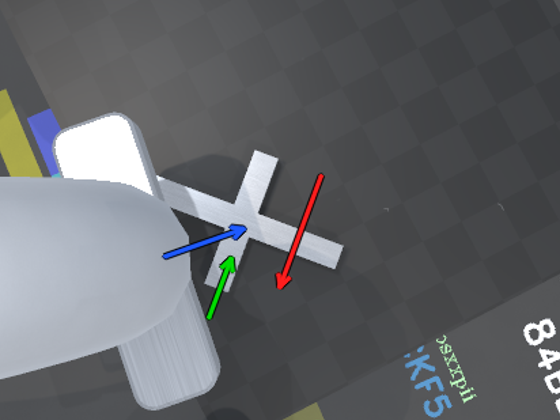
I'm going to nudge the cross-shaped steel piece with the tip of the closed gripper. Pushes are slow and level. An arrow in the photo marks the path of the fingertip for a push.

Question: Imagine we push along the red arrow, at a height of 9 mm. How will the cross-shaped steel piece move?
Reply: It slides, and turns clockwise by about 40° (seen from above).

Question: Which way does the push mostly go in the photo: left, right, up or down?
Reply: down

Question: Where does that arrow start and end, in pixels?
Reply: From [321, 175] to [279, 286]
